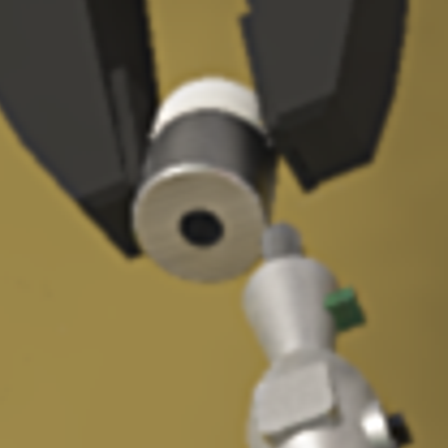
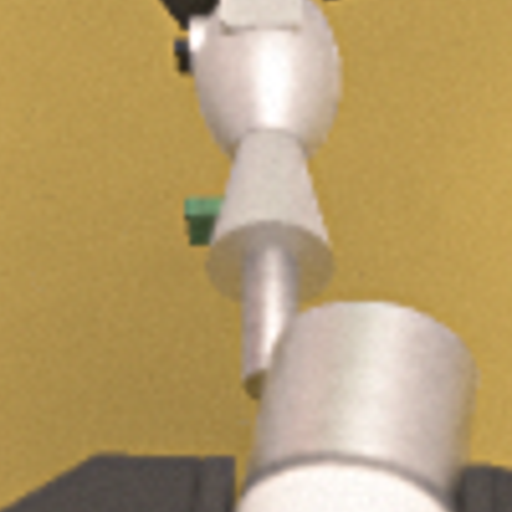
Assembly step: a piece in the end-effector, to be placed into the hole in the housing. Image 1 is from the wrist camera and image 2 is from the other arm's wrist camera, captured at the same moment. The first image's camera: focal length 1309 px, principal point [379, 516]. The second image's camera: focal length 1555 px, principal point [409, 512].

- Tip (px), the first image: [280, 239]
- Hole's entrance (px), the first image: [201, 228]
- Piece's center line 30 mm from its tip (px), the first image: [307, 381]
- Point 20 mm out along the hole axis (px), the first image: [182, 324]
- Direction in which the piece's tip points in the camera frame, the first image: [-0.15, -0.67, 0.73]
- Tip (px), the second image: [271, 385]
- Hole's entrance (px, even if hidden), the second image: [374, 367]
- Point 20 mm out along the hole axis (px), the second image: [402, 192]
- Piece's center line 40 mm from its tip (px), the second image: [268, 73]
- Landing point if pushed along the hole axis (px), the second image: [270, 390]
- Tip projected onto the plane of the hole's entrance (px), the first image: [281, 236]

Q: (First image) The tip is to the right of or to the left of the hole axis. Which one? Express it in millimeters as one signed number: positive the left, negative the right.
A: -10

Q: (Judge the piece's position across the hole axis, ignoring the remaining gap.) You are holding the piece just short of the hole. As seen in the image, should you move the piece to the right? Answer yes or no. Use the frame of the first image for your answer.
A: No

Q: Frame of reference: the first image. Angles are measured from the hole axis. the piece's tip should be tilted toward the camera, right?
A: yes

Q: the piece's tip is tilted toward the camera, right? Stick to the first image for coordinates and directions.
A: no

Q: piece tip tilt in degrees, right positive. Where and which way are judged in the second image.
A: 9

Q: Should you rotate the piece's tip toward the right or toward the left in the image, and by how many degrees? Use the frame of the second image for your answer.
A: Toward the left, 9°

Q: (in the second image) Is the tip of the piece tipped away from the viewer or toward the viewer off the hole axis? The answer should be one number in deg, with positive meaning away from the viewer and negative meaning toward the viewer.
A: -3

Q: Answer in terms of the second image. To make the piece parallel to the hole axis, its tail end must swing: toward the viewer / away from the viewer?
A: Toward
